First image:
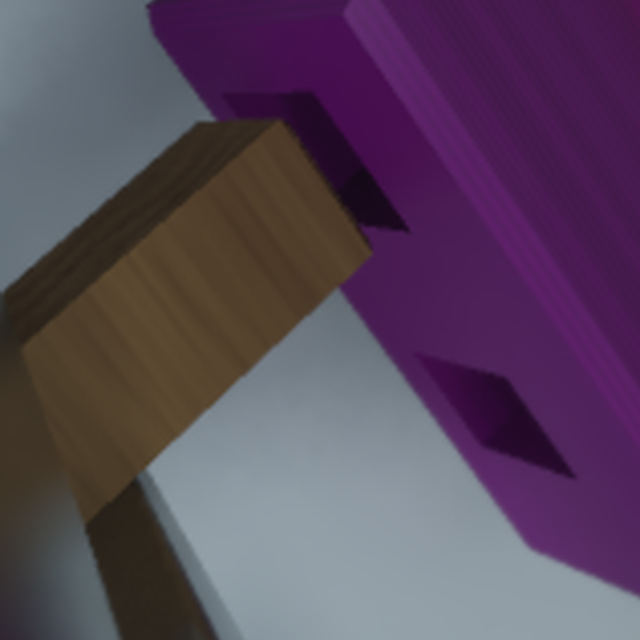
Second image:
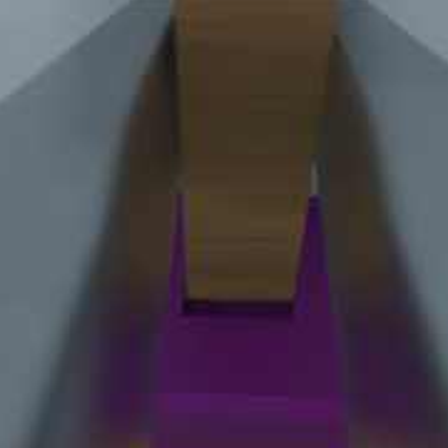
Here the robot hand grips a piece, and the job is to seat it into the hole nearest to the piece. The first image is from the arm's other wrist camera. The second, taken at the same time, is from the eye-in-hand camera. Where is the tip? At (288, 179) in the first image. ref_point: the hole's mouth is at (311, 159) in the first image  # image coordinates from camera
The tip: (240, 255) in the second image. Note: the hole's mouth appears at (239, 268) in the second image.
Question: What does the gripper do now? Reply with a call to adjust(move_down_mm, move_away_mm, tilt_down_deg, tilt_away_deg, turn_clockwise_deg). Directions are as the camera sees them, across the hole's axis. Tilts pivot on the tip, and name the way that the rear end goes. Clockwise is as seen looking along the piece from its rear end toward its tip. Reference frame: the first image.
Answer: adjust(0.2, -0.3, 2, 1, 2)

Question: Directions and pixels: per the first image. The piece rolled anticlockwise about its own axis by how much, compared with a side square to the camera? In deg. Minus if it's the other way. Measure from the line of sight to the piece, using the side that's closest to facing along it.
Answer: -21
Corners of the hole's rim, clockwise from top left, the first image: (219, 92), (313, 91), (412, 233), (310, 217)
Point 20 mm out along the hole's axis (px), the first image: (126, 338)
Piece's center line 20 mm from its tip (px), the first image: (96, 351)
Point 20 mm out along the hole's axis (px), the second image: (238, 173)
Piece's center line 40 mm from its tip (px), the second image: (252, 20)
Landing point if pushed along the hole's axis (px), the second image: (240, 265)
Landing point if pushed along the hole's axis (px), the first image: (308, 159)

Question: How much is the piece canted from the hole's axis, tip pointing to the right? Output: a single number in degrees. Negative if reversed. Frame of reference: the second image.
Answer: -2

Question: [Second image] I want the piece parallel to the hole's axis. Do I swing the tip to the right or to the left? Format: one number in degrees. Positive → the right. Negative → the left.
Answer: 2
